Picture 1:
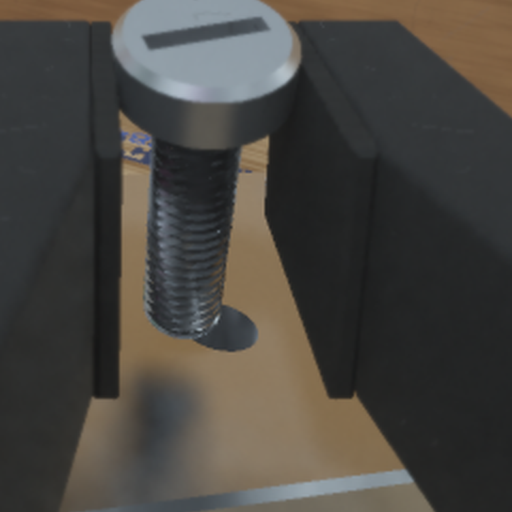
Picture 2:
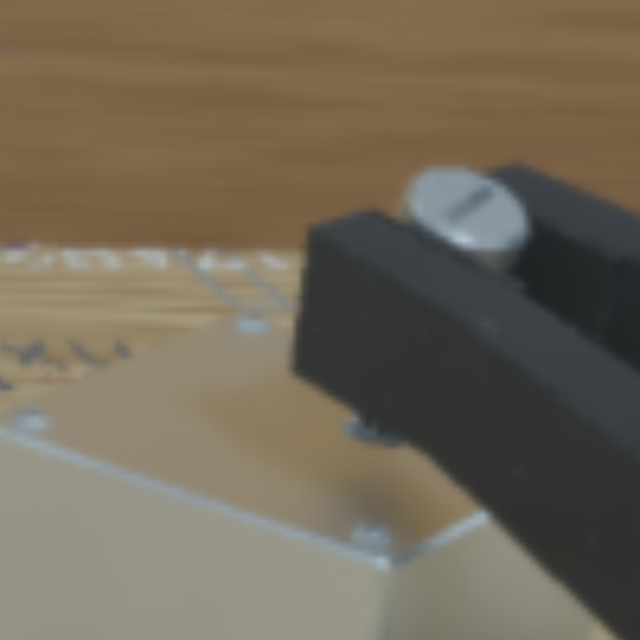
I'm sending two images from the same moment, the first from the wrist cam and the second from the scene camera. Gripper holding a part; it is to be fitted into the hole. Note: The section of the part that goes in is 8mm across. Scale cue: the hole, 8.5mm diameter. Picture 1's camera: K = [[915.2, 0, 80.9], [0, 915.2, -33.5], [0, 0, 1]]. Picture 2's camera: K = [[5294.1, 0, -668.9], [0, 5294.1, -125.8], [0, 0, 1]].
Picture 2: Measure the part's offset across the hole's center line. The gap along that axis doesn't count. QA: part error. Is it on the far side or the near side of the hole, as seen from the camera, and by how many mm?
Near side, 7 mm
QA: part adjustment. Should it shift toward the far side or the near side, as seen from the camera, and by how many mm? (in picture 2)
Far side, 7 mm
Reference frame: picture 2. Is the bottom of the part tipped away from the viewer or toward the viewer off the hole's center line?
Away
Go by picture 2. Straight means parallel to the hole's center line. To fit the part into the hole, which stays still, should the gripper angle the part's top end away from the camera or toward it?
Angle the top end 18 degrees away from the camera.
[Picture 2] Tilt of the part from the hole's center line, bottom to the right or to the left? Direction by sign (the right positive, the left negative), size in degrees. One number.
-10
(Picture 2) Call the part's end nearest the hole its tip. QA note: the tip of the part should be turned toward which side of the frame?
Right
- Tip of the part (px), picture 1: (181, 307)
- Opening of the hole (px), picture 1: (218, 325)
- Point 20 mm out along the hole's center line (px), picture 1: (248, 152)
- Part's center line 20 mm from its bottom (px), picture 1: (194, 161)
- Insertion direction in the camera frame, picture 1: [-0.12, 0.97, 0.22]
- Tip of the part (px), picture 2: (379, 417)
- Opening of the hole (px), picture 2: (376, 434)
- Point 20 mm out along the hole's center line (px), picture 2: (402, 283)
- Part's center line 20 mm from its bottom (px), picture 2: (431, 294)
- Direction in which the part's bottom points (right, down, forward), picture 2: [-0.21, 0.81, 0.55]
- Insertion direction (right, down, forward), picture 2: [-0.11, 0.96, 0.25]
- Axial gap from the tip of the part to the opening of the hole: 4 mm
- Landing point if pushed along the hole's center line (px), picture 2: (374, 451)
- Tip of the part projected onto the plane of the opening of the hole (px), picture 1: (175, 345)
